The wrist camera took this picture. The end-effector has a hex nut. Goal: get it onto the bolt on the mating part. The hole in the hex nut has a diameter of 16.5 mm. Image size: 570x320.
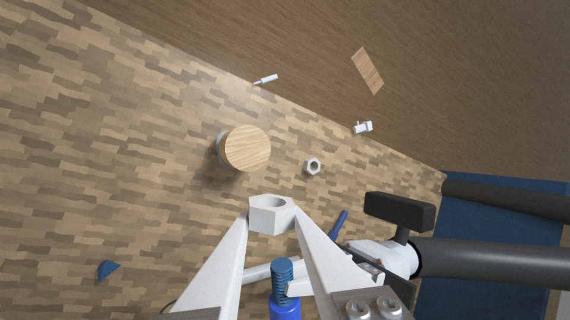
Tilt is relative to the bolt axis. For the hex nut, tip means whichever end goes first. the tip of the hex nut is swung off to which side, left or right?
left

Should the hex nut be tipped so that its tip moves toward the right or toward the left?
Its tip should move toward the right.

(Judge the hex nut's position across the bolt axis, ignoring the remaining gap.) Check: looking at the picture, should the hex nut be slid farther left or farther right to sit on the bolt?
Farther right

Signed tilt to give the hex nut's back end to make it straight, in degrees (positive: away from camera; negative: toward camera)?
-4°

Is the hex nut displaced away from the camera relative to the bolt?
No

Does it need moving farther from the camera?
Yes.

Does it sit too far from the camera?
No.
